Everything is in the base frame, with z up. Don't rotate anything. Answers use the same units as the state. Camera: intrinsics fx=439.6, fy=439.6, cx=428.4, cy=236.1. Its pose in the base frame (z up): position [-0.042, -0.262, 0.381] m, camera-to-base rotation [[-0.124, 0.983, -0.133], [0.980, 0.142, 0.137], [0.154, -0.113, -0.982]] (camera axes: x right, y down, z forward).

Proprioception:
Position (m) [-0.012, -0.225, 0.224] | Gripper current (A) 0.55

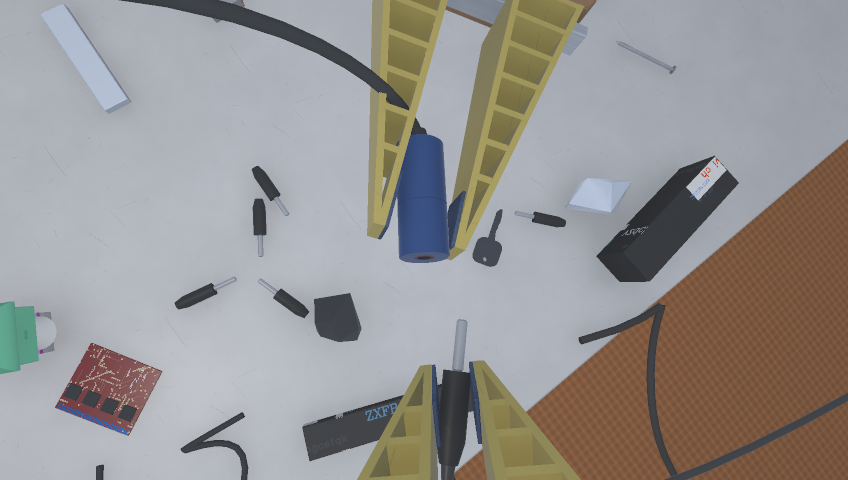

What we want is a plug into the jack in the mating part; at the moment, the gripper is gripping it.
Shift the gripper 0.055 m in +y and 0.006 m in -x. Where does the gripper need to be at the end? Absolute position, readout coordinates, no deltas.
[-0.018, -0.170, 0.224]
